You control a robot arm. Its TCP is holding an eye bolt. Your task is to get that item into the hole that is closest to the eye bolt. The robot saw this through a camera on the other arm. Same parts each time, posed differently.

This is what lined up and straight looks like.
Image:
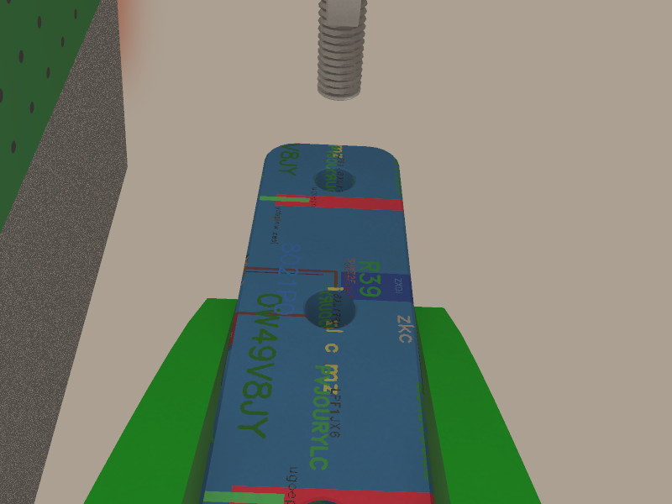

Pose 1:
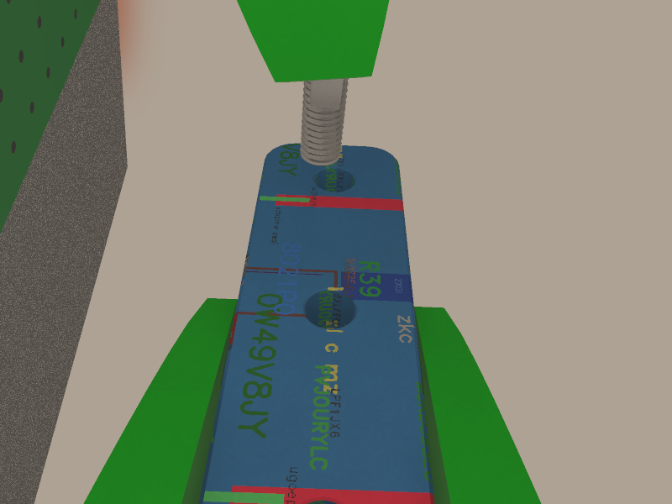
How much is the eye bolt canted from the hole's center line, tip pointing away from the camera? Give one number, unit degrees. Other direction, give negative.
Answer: +1.2
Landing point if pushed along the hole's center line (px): [319, 178]
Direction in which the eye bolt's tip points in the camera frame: [-0.09, 0.72, 0.69]
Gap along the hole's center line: 0.0070 m

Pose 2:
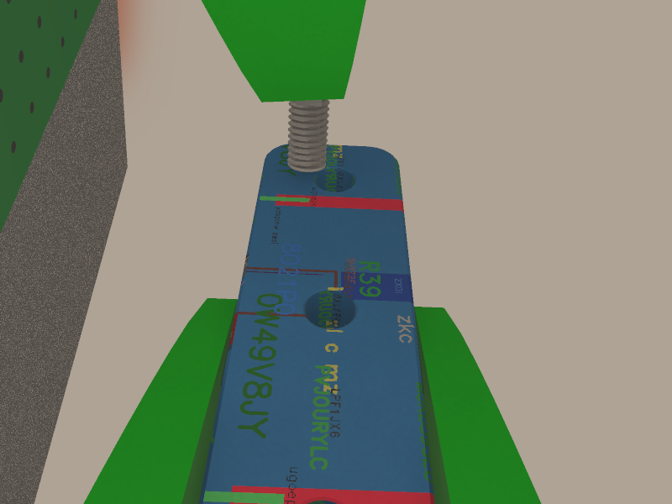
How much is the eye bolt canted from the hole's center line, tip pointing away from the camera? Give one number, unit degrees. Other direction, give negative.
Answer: -13.1
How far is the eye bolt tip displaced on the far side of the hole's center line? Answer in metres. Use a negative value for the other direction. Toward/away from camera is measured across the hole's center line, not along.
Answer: +0.0030
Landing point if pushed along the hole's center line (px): [306, 171]
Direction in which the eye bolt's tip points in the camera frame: [-0.06, 0.87, 0.49]
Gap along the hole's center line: 0.0017 m

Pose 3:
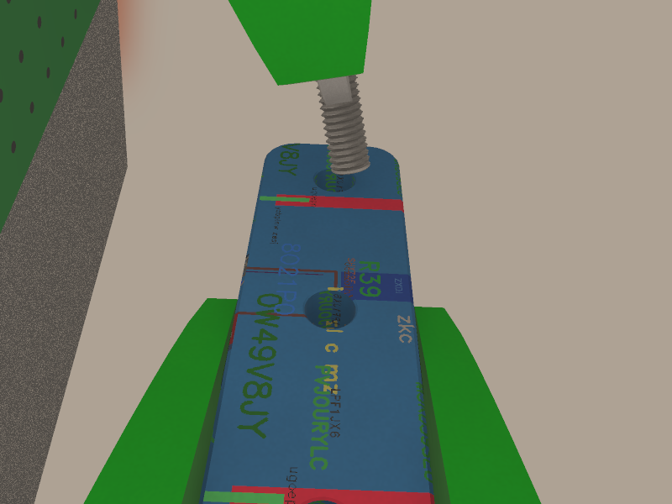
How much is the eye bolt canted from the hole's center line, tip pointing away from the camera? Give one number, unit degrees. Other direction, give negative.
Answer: -18.1
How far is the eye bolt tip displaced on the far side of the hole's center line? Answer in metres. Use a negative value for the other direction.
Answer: -0.0013
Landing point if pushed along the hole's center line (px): [349, 182]
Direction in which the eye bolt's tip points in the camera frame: [0.17, 0.90, 0.41]
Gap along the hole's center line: 0.0043 m
